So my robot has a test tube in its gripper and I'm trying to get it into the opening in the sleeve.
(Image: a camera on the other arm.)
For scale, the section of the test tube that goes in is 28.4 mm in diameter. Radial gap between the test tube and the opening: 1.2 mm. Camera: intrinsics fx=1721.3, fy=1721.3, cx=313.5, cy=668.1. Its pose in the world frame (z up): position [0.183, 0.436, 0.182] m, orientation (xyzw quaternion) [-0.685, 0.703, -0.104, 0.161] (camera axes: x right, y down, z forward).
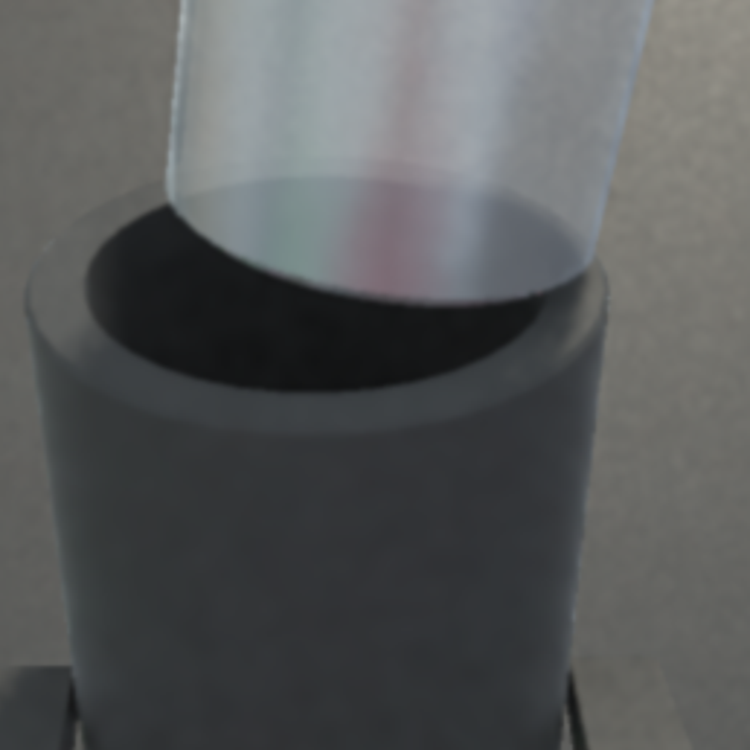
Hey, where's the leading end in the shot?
(379, 223)
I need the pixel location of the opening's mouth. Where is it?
(316, 273)
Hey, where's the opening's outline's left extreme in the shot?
(85, 274)
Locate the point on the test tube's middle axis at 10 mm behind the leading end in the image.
(404, 70)
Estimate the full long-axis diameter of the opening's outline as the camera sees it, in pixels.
464 px
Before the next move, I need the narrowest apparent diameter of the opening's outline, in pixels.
217 px
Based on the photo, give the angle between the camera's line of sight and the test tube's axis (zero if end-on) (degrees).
69.7 deg
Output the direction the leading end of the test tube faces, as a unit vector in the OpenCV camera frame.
[-0.13, 0.81, 0.57]
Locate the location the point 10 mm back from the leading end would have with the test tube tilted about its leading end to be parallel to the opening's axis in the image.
(381, 73)
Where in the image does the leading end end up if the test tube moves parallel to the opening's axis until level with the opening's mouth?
(379, 260)
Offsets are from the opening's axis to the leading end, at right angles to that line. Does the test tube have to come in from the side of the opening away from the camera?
Yes
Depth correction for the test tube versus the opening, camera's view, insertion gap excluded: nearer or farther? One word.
nearer
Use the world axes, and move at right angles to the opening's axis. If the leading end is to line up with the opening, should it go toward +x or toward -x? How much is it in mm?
-x, 2 mm
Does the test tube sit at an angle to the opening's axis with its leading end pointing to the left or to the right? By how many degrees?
Left, 8.2 deg
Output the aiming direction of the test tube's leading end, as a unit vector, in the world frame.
[-0.54, 0.21, -0.82]
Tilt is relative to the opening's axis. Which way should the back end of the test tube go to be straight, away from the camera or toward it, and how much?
Toward the camera, 4.6 degrees.
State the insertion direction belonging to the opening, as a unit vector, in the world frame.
[-0.48, 0.07, -0.88]
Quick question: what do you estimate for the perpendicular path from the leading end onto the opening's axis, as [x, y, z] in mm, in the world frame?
[-1.7, 4.2, 1.2]
